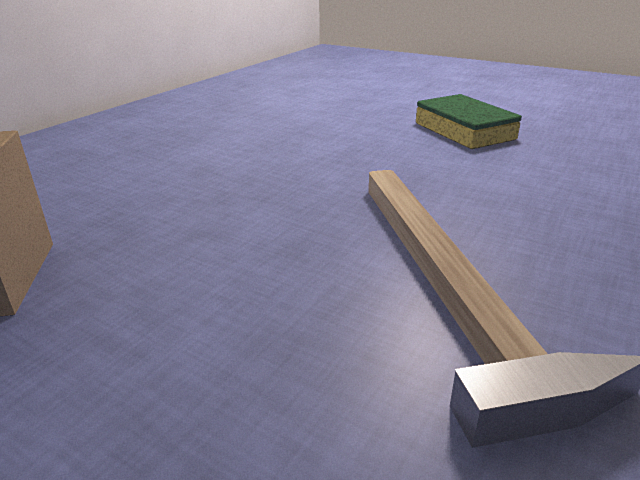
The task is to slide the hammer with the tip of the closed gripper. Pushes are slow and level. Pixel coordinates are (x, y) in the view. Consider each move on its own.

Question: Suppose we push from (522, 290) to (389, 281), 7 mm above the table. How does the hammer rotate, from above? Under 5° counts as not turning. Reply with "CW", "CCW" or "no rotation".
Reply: CCW

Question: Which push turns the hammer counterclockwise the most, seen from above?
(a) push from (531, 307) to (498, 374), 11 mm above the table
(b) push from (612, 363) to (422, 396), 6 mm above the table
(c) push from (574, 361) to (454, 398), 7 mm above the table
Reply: (a)

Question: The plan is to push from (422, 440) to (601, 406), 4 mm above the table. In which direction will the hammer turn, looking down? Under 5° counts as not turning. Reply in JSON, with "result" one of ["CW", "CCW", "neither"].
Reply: {"result": "CCW"}

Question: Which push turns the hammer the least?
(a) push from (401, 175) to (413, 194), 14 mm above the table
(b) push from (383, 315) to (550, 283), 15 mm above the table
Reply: (a)

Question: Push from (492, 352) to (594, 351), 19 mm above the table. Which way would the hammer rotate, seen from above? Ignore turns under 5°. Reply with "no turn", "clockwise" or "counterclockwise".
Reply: no turn
